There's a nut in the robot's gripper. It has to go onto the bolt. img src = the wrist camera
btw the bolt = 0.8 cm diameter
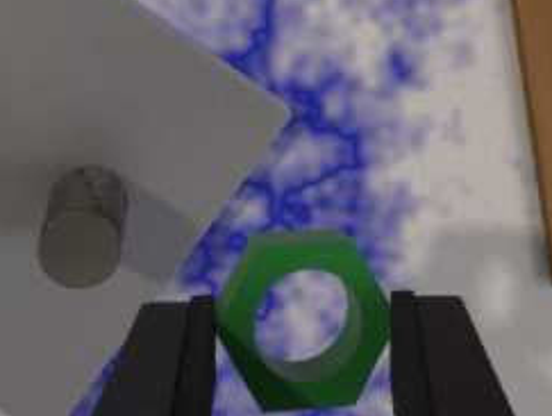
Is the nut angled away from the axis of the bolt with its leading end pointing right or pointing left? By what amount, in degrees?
3° left

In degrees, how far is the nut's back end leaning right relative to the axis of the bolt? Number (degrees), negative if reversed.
3

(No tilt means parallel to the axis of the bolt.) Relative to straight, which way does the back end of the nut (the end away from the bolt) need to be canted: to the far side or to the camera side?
Far side

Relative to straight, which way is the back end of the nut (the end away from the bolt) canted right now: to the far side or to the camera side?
Camera side

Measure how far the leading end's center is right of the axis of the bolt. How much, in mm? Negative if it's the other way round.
19.1

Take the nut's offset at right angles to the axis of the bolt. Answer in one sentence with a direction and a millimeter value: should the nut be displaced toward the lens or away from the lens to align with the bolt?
It should be displaced 1.6 mm away from the lens.

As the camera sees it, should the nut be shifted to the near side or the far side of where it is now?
the far side
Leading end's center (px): [296, 307]
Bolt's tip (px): [79, 251]
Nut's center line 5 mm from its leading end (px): [305, 320]
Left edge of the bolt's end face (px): [37, 252]
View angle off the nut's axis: 14°
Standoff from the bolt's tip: 16.3 mm
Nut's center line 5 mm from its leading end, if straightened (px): [301, 336]
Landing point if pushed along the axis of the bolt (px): [283, 228]
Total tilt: 15°
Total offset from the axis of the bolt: 19.2 mm
